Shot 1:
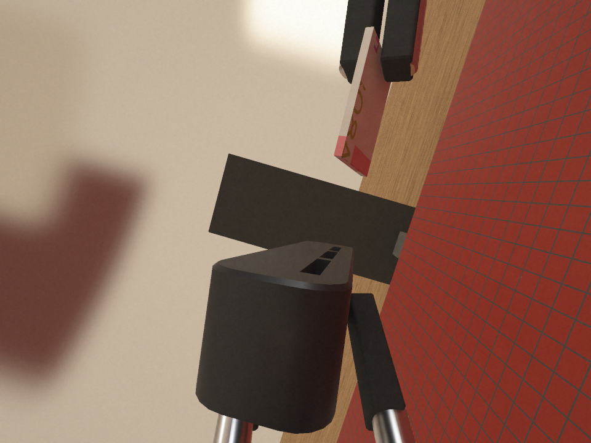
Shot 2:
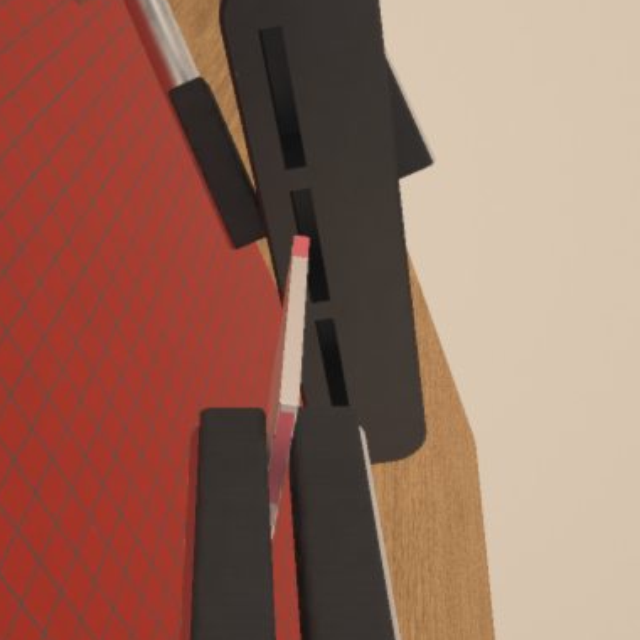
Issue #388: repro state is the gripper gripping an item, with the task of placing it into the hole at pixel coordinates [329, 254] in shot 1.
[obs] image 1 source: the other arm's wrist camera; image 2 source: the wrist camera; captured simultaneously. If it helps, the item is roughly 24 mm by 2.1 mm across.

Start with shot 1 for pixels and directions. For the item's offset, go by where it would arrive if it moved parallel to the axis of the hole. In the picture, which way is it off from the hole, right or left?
right

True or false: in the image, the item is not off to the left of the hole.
True

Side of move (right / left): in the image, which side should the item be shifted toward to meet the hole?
Left

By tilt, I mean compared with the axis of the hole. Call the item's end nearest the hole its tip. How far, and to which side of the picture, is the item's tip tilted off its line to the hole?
6.3° to the left

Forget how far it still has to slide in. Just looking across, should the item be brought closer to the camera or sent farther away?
farther away

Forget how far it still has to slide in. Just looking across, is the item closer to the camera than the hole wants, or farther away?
closer

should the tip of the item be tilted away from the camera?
no
